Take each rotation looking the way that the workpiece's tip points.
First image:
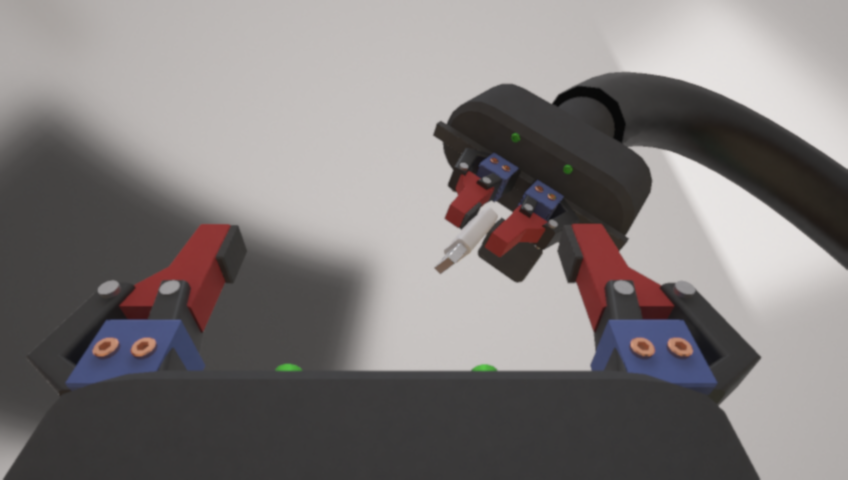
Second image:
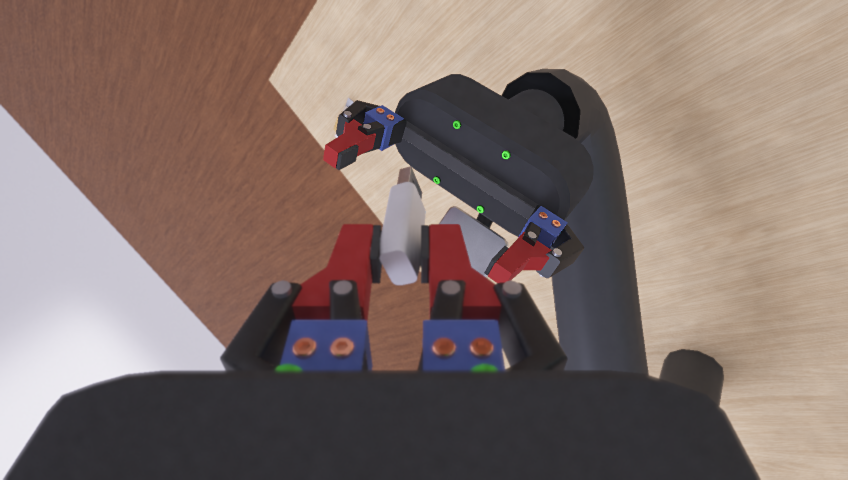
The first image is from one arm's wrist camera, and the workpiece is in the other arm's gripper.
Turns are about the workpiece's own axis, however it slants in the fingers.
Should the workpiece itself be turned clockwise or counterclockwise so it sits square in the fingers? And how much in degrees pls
Clockwise, 19°

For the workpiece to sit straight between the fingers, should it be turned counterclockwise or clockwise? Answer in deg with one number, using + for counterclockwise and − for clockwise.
-19
